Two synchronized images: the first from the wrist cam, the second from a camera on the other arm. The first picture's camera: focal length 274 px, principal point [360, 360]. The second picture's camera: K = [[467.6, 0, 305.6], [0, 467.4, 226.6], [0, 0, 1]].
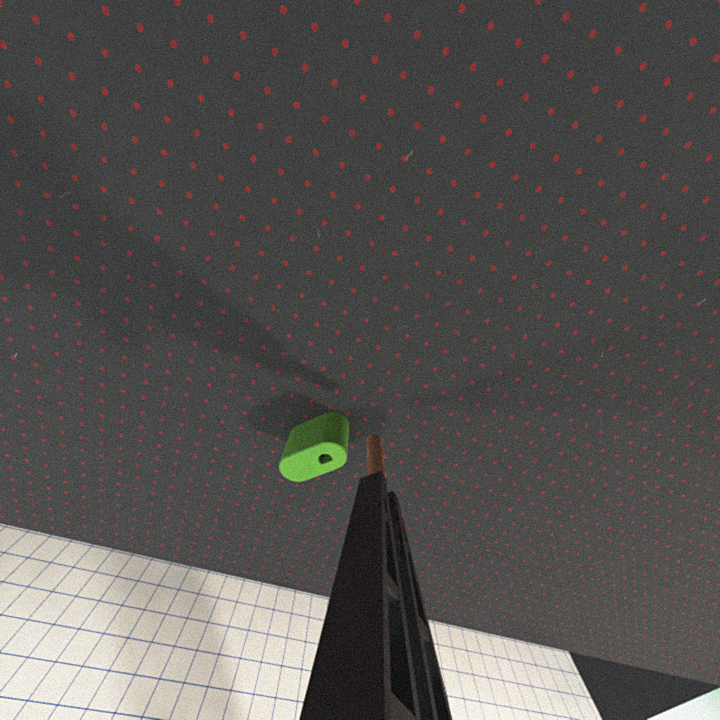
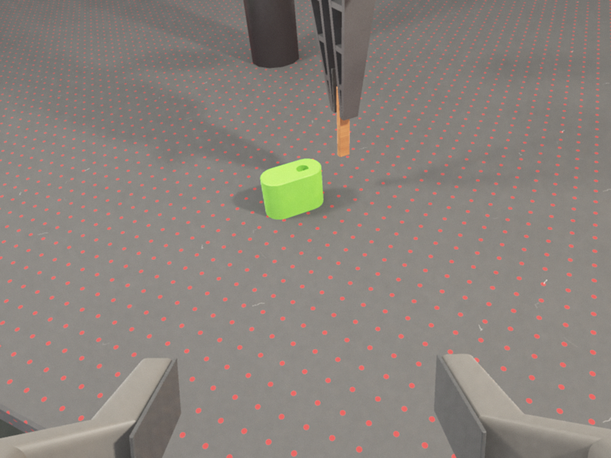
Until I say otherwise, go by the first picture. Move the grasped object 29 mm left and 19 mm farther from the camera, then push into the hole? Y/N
No. Swing the grasped object's back end 2 deg closer to the camera, pivoting on its tip. Then make that move, and push it straight in.
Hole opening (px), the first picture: [325, 459]
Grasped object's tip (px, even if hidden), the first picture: [373, 439]
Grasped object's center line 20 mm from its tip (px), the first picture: [375, 465]
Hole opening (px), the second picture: [302, 168]
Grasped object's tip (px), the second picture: [343, 154]
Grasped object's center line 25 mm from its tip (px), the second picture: [343, 125]
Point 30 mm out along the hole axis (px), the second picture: [298, 132]
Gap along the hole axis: 0 mm
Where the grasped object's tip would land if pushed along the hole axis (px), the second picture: [343, 154]
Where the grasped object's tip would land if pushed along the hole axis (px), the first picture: [373, 438]
